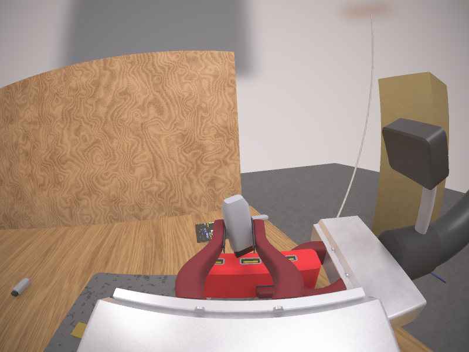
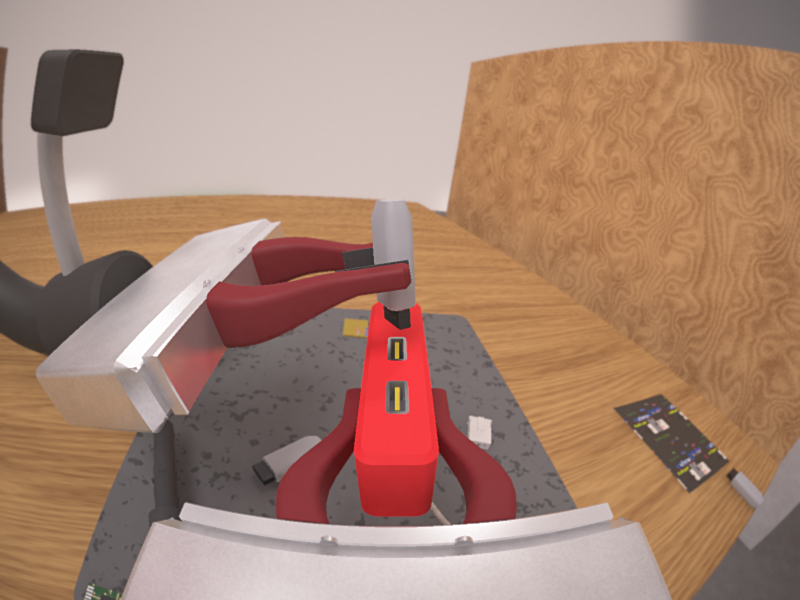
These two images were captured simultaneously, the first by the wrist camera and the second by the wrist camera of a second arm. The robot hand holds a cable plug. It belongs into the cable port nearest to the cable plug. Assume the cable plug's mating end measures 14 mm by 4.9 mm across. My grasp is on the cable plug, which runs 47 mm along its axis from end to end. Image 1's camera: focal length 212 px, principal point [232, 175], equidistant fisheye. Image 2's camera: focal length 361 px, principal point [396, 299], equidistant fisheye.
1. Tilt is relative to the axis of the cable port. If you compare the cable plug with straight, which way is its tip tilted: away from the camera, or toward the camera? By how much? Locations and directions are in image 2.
Toward the camera, 7.1 degrees
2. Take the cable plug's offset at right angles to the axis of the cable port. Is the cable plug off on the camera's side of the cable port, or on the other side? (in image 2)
the other side
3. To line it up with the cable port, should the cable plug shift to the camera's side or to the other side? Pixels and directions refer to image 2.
the camera's side
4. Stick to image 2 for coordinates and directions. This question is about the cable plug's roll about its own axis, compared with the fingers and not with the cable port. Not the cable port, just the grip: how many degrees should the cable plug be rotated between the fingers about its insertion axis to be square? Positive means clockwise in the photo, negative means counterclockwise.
26.8°
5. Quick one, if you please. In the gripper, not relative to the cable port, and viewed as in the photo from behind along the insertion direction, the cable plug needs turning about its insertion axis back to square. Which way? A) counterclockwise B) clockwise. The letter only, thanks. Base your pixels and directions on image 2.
B
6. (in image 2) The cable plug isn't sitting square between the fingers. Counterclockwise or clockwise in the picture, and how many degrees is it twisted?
Counterclockwise, 26.8°
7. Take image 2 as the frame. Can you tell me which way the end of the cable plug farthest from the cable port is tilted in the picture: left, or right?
Left
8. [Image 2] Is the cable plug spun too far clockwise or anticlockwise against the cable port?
anticlockwise
